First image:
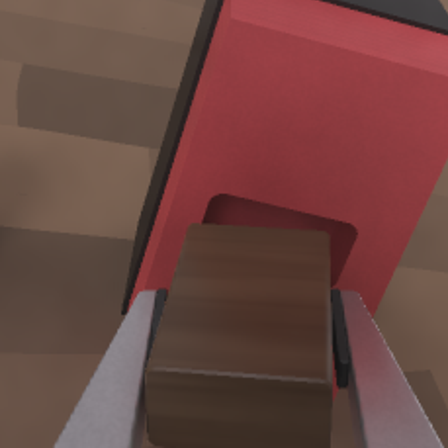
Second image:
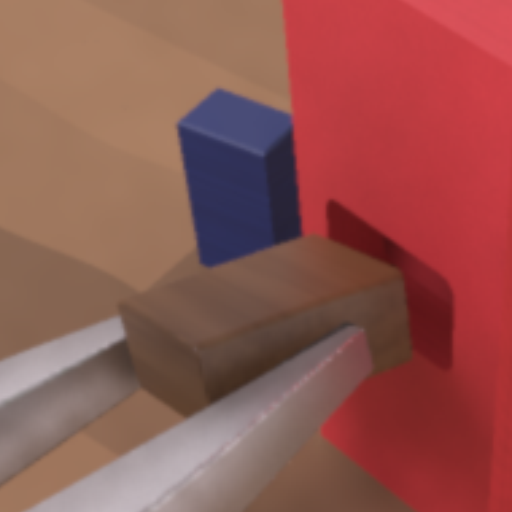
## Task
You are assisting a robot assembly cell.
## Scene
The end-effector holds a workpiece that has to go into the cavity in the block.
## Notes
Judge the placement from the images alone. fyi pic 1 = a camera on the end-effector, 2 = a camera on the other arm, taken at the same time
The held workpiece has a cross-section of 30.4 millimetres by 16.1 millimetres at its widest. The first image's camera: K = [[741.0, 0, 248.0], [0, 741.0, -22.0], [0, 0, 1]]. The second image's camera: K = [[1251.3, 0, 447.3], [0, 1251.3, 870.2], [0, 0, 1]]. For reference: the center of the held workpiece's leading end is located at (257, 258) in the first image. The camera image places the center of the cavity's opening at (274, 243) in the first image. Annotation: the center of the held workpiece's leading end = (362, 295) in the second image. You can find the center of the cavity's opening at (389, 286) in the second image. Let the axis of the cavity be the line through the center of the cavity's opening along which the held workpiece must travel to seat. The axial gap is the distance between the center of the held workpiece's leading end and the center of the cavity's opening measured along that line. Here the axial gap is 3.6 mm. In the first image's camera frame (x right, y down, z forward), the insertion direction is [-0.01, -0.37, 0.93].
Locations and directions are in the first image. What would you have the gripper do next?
Swing the workpiece's back end 6 degrees to the right and 7 degrees further from the camera, pivoting on its leading end. Roll it 17 degrees clockwise, as seen from its back end. Shift the workpiece 3.8 mm to the right. Then push it straight in.
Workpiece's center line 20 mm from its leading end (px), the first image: (249, 324)
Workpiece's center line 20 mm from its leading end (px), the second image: (268, 330)
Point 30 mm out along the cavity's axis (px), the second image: (261, 362)
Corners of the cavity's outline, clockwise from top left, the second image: (324, 192), (454, 283), (452, 377), (331, 288)
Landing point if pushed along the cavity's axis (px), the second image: (377, 287)
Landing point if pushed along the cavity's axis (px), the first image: (257, 246)
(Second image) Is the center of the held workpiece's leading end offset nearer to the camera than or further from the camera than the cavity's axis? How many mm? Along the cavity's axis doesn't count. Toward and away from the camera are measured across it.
3.8 mm further
